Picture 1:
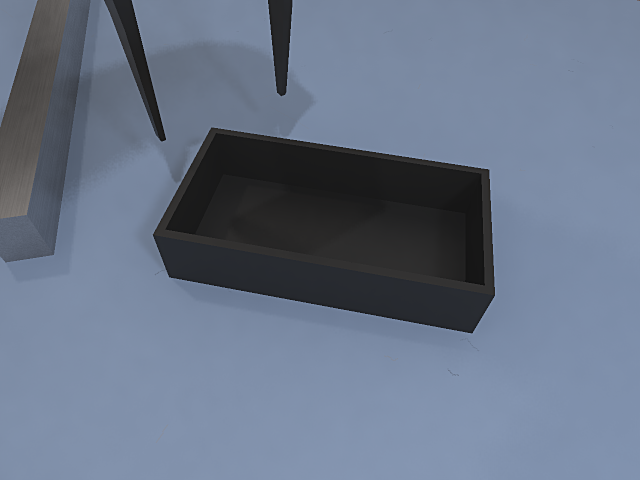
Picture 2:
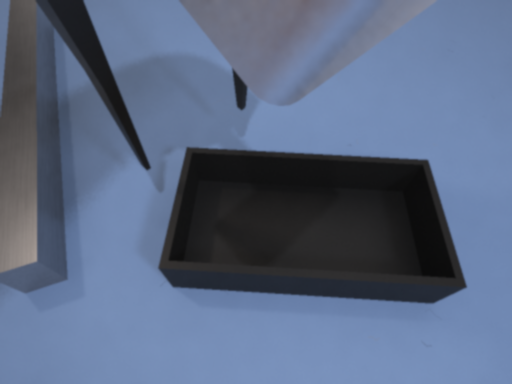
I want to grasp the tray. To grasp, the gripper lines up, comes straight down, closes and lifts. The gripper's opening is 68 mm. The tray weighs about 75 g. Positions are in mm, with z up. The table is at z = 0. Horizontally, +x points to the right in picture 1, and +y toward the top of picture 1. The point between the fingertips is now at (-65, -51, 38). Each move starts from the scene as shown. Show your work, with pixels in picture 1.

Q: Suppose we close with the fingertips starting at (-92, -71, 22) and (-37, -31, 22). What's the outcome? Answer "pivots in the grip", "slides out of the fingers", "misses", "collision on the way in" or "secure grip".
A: Open fingertips: (171, 161) and (280, 118)
Their height above the table: 22 mm
Way in: clear.
The fingers overlap it by 11 mm from their tips.
They meet a corner or a slope.
That's too steep for friction to hold.
Answer: slides out of the fingers

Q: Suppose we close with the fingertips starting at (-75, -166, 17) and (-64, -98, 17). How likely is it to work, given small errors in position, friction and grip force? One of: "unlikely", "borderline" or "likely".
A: Open fingertips: (171, 327) and (219, 207)
Their height above the table: 17 mm
Way in: clear.
The fingers overlap it by 16 mm from their tips.
Width at the pads: 3 mm
Once gripped, the pads press on it head-on.
Weight: about 75 g
Center of mass: (331, 229), 66 mm horizontally from the middle of where it's gripped
The pads can hold that.
Answer: likely

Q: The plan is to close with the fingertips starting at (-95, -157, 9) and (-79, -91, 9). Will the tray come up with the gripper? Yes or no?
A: Open fingertips: (132, 317) and (193, 206)
Their height above the table: 9 mm
Way in: a finger hits the tray at (188, 170).
Answer: No

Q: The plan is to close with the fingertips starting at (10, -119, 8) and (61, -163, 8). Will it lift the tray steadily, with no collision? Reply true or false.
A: Open fingertips: (366, 254) and (491, 337)
Their height above the table: 8 mm
Way in: clear.
The fingers overlap it by 25 mm from their tips.
Width at the pads: 19 mm
Once gripped, the pads press on it about 20° from head-on.
Weight: about 75 g
Center of mass: (331, 229), 75 mm horizontally from the middle of where it's gripped
The pads can hold that.
Answer: true

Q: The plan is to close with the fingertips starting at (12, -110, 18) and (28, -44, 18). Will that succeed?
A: Open fingertips: (371, 227) and (392, 141)
Their height above the table: 18 mm
Way in: clear.
The fingers overlap it by 15 mm from their tips.
Width at the pads: 4 mm
Once gripped, the pads press on it head-on.
Weight: about 75 g
Center of mass: (331, 229), 42 mm horizontally from the middle of where it's gripped
The pads can hold that.
Answer: Yes
